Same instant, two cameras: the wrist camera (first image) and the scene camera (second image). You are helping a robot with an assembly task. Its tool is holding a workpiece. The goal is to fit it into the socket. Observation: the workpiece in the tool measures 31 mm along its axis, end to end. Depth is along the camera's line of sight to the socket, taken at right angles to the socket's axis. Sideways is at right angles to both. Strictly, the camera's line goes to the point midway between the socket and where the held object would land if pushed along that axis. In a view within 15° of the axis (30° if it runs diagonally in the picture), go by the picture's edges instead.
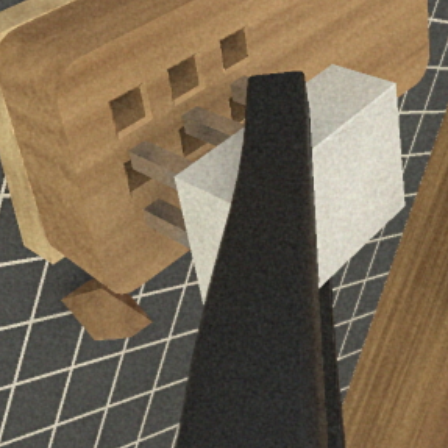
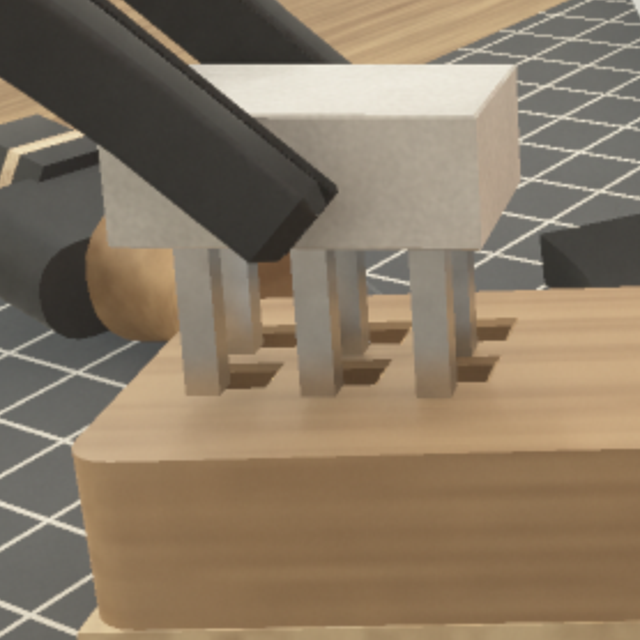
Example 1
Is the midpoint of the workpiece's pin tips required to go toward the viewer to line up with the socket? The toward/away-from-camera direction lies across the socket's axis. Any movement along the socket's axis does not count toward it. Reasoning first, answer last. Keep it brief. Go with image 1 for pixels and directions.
Image 1: leading end at x=197, y=148, socket at x=192, y=108
Image 2: leading end at x=336, y=369, socket at x=364, y=352
Let g be the gap along the axis, d the offset away from image 1's camera, and s the offset downward in image 1
s ≈ 5.8 mm
In image 1 it looks 3.8 mm out along the axis: 0.72 g + 0.69 d - 0.02 s = 3.8
In image 2 it looks -1.5 mm out along the axis: 0.94 g - 0.31 d - 0.15 s = -1.5
Solving: g = 0.9 mm, d = 4.7 mm
Answer: Yes
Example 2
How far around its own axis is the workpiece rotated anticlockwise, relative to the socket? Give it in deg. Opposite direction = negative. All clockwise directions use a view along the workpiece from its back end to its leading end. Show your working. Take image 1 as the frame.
Across its leading end, its midline runs from x=138, y=189 to x=249, y=111
Matched to the socket, that would run from x=137, y=188 to x=249, y=111
So it's rolled about 0°
Answer: 0
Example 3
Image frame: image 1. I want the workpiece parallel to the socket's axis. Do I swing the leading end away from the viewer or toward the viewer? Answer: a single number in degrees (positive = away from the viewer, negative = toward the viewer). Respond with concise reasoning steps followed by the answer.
Leading end at x=197, y=148
30 mm back along its center line: x=330, y=205
If it were straight, that would be at x=324, y=212
The difference has a component of 1.8 px away from the viewer
At about 3.57 px/mm, that's 1.8 / 3.57 = 0.5 mm
Its back end leans asin(0.5 / 30) = 1° that way, so its leading end points toward the viewer
Answer: 1
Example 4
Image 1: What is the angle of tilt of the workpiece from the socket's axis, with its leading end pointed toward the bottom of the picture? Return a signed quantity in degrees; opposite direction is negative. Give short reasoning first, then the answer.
Leading end at x=197, y=148
30 mm back along its center line: x=330, y=205
If it were straight, that would be at x=324, y=212
The difference has a component of 9.0 px toward the top of the picture
At about 6.53 px/mm, that's 9.0 / 6.53 = 1.4 mm
Its back end leans asin(1.4 / 30) = 3° that way, so its leading end points toward the bottom of the picture
Answer: 3
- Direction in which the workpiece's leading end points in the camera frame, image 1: [-0.75, -0.23, 0.62]
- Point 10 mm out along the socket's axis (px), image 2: x=355, y=266
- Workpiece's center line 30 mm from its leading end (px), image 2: x=318, y=94
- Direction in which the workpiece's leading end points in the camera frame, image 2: [0.01, 0.96, 0.26]
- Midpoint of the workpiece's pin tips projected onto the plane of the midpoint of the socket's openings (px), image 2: x=337, y=377
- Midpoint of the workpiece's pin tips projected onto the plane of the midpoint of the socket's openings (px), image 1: x=193, y=146
